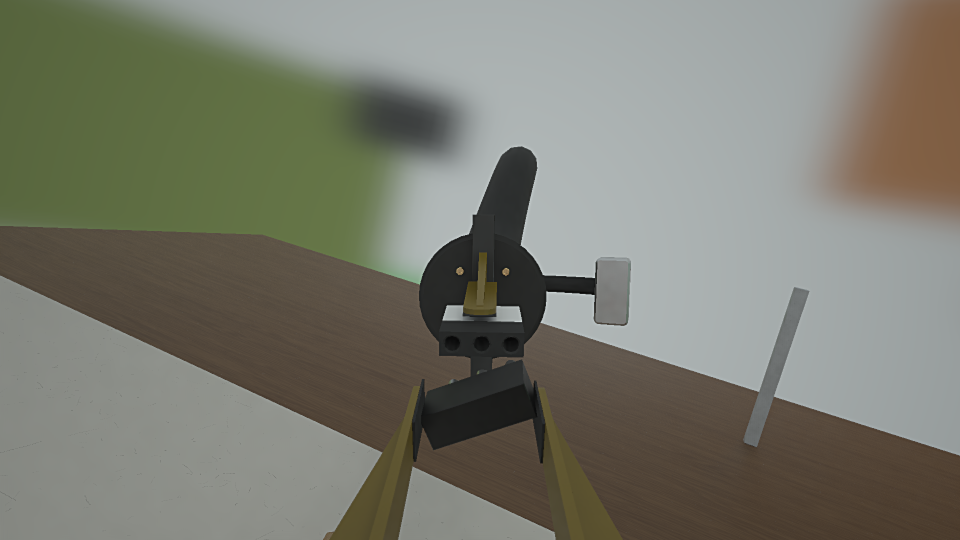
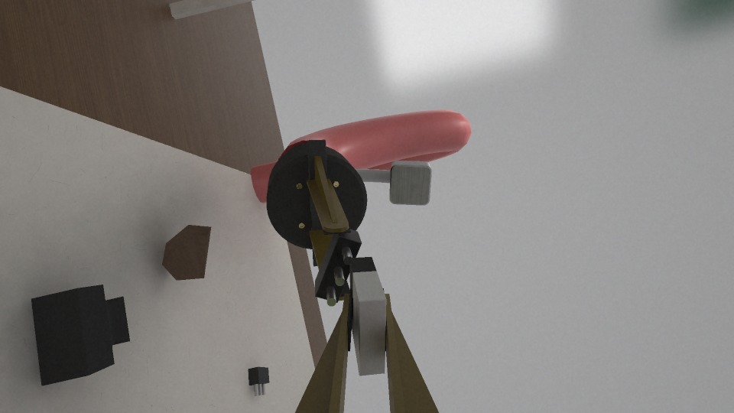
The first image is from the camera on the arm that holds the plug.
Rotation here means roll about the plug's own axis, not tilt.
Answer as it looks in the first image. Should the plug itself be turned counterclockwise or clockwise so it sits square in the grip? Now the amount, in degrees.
22 deg clockwise
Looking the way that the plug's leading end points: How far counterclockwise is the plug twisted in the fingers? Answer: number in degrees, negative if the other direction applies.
+22
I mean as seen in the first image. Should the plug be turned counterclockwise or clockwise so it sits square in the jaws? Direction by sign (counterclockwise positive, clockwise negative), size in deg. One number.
-22
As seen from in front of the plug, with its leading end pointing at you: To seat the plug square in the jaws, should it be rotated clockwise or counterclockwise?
Counterclockwise
